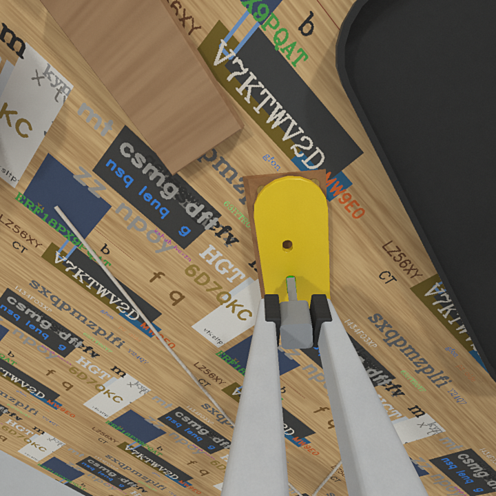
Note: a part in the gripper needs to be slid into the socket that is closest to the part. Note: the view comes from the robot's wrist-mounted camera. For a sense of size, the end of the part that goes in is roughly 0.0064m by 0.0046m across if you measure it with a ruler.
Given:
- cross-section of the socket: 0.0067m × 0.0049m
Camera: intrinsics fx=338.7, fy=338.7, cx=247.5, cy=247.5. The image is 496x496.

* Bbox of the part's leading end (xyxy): [286, 275, 295, 285]
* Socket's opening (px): x=290, y=280
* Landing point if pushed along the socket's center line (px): x=290, y=278
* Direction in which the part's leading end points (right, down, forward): [0.05, -0.51, 0.86]
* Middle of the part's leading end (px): x=290, y=280
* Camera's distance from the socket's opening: 17.9 cm
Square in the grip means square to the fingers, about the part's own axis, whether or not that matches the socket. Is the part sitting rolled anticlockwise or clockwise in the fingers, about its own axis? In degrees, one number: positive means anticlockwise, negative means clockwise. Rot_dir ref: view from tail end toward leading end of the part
7
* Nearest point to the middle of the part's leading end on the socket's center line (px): x=291, y=283
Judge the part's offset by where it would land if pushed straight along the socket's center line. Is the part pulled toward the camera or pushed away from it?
pulled
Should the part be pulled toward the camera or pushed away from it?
pushed
